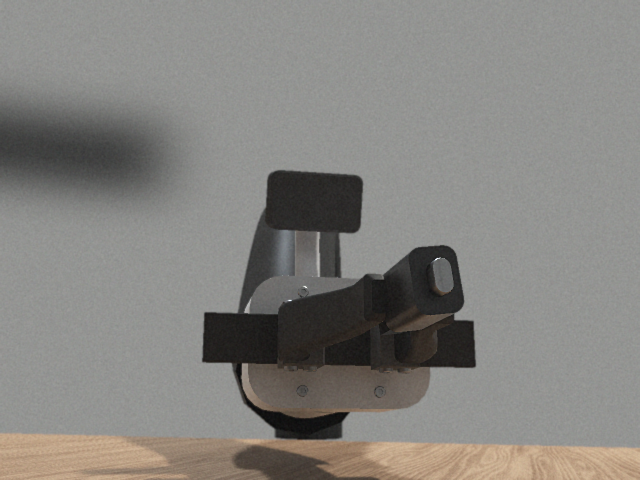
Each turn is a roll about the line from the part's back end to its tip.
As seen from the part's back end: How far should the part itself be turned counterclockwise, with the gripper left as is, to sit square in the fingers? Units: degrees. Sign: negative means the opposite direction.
7
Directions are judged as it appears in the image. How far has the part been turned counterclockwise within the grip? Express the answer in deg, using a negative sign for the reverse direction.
7
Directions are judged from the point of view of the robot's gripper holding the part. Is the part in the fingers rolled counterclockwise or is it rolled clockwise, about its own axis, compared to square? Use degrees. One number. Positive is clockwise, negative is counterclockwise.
7
